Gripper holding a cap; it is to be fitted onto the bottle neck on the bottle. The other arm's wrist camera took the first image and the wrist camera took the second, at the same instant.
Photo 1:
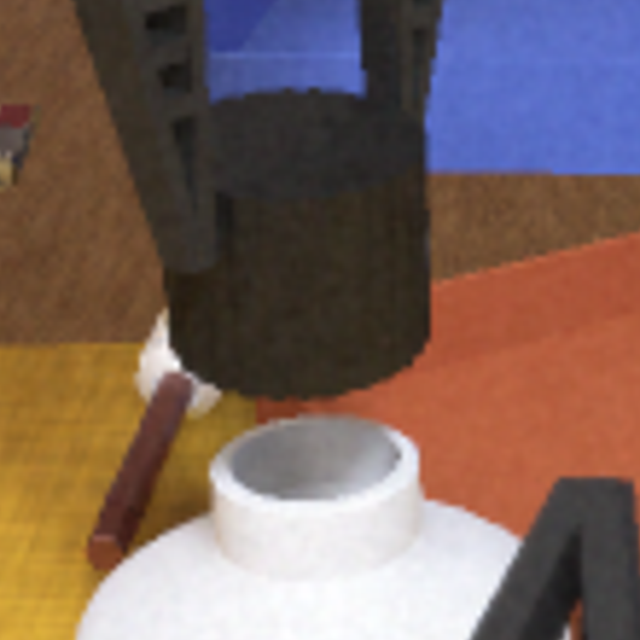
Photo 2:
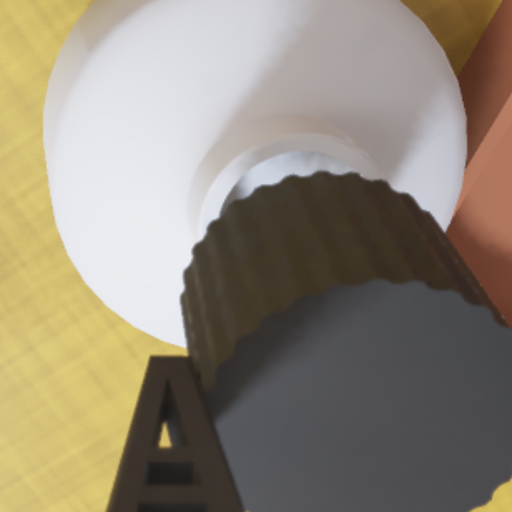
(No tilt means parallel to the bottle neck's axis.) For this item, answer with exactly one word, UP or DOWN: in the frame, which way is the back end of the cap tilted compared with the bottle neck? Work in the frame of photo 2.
DOWN
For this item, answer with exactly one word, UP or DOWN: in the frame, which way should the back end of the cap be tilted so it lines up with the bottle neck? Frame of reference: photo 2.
UP
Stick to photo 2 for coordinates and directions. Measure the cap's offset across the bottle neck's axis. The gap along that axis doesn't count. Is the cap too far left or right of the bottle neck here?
left
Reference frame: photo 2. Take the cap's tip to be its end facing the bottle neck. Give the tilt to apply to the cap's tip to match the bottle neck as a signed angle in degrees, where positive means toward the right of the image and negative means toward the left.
-4°
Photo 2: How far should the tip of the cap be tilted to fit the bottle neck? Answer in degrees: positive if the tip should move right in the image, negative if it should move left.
-4°
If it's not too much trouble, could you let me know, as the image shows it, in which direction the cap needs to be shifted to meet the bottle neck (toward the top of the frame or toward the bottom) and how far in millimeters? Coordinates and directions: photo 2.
Toward the top of the frame, 1.0 mm
